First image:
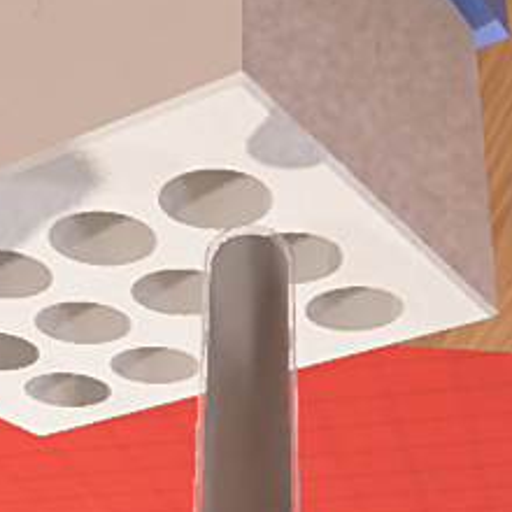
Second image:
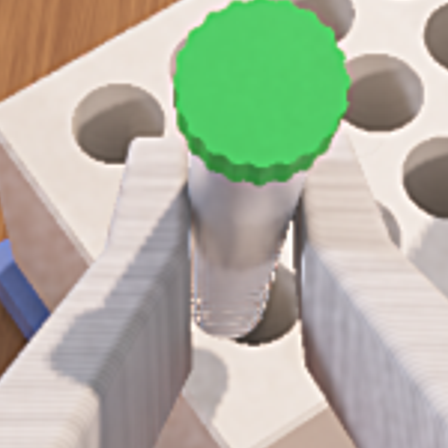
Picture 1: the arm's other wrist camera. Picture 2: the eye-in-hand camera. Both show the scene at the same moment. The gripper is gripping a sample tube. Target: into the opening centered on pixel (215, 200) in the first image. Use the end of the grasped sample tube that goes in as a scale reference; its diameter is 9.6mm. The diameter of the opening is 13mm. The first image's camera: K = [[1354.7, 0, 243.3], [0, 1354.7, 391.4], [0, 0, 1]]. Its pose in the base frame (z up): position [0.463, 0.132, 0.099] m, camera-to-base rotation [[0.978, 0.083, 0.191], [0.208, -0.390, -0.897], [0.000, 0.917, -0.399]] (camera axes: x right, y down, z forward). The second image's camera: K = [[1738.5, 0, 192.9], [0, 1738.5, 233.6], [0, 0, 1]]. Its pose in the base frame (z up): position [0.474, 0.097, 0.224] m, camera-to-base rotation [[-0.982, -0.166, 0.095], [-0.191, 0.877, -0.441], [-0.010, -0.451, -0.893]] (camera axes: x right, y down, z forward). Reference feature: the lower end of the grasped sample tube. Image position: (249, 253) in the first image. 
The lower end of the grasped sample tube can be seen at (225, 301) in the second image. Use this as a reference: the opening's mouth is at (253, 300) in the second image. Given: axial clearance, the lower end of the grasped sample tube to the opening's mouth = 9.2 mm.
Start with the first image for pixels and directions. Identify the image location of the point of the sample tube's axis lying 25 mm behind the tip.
(247, 440)

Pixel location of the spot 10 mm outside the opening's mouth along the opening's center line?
(214, 279)

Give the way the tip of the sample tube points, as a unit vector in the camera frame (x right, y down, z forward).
[0.01, -0.77, 0.64]

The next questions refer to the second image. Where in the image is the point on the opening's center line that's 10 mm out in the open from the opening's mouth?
(254, 266)

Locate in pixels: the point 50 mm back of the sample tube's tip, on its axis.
(238, 223)

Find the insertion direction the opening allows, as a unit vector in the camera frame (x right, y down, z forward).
[0.01, 0.45, 0.89]

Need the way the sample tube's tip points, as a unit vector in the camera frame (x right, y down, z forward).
[-0.01, 0.19, 0.98]

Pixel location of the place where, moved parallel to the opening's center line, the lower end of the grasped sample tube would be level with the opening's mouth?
(225, 331)

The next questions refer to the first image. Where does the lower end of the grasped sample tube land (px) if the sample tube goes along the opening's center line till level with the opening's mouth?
(249, 179)

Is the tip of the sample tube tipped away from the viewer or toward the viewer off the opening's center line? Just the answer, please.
away

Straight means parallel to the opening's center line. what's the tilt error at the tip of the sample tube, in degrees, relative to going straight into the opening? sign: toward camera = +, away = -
-16°

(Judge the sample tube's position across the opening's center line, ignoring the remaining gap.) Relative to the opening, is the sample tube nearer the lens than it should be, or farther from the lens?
Nearer

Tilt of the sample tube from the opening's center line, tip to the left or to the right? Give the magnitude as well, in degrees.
right, 1 deg

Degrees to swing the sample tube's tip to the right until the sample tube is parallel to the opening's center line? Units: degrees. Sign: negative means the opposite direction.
-1

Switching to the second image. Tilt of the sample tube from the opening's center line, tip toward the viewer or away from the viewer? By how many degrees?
away, 16 deg

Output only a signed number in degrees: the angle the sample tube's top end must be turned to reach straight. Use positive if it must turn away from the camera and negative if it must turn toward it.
16

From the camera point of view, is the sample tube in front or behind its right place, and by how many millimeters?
In front, 5 mm

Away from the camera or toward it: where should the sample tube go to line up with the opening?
Away from it
